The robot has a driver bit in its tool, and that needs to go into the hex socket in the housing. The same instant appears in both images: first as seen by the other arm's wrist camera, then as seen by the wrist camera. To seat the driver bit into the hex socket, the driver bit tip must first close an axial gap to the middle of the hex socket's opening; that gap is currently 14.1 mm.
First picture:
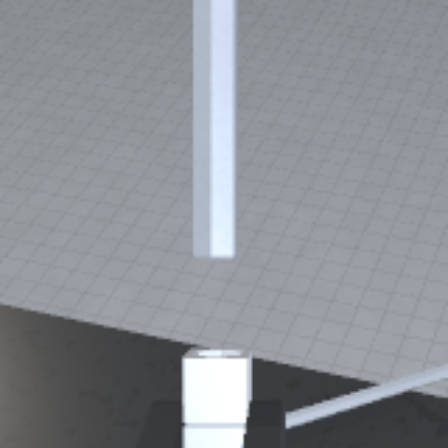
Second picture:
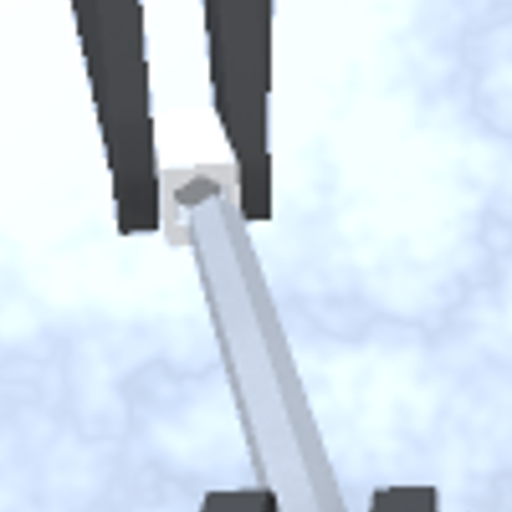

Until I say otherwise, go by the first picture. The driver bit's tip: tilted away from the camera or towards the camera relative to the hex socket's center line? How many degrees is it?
towards, 2°

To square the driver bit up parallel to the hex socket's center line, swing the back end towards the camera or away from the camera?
towards

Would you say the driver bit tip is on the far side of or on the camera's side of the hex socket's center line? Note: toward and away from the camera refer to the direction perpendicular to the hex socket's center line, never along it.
camera's side

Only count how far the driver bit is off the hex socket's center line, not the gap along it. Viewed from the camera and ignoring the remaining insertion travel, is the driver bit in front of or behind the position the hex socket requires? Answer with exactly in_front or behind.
in_front

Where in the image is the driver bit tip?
(216, 258)

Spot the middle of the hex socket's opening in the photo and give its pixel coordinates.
(218, 353)

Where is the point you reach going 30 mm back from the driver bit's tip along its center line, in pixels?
(216, 51)

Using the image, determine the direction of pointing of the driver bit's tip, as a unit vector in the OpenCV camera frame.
[0.00, 1.00, -0.01]

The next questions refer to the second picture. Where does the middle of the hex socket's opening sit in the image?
(202, 204)

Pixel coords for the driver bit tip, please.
(213, 220)

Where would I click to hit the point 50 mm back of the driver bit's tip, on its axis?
(276, 419)

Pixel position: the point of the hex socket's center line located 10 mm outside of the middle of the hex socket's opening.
(211, 232)

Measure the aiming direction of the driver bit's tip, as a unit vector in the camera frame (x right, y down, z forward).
[-0.27, -0.32, 0.91]

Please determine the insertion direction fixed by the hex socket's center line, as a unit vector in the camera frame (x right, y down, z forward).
[-0.27, -0.28, 0.92]

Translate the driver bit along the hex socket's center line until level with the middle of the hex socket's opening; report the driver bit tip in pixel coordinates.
(200, 182)

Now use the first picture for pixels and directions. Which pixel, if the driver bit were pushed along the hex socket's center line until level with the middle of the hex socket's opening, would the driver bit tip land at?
(216, 356)
